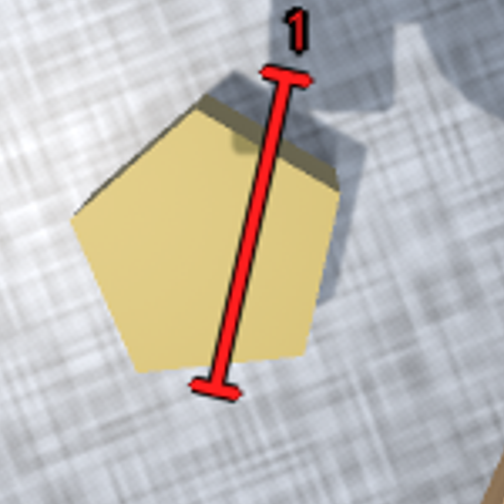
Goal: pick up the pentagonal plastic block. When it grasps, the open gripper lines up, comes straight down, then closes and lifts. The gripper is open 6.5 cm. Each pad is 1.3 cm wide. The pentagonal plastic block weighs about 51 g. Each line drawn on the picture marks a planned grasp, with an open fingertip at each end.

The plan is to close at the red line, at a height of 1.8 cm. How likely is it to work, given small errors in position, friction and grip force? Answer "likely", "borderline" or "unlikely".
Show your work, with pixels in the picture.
Open fingertips: [215, 389] and [286, 76]
Way in: clear.
The fingers overlap it by 1.4 cm from their tips.
Width at the pads: 4.5 cm
Once gripped, the pads press on it about 20° from head-on.
Weight: about 51 g
Center of mass: [214, 234], 0.7 cm horizontally from the middle of where it's gripped
The pads can hold that.
Answer: likely
